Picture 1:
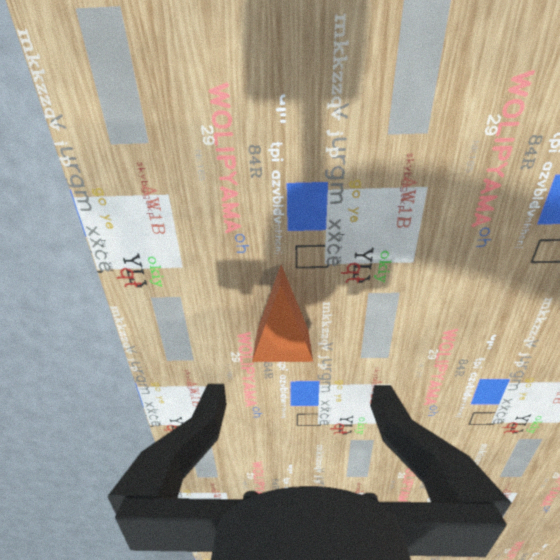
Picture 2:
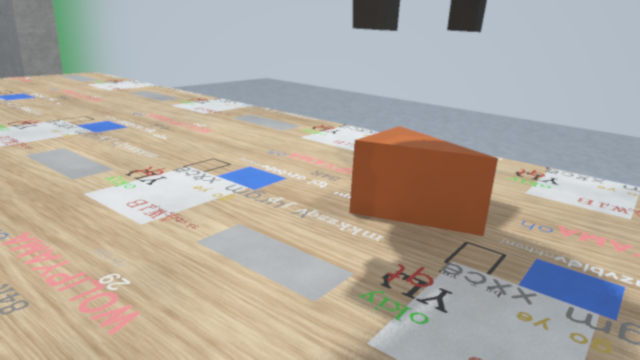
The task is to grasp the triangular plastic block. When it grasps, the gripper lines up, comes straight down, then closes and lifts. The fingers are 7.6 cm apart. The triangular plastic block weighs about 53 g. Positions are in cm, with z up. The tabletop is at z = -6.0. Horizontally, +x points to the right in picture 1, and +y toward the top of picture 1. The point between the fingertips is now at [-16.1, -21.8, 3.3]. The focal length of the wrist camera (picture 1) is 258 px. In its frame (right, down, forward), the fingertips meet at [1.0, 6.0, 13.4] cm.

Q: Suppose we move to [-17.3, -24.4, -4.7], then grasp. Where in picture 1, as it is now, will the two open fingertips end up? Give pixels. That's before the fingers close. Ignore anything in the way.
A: [234, 340] and [323, 340]

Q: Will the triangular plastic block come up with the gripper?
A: Yes.
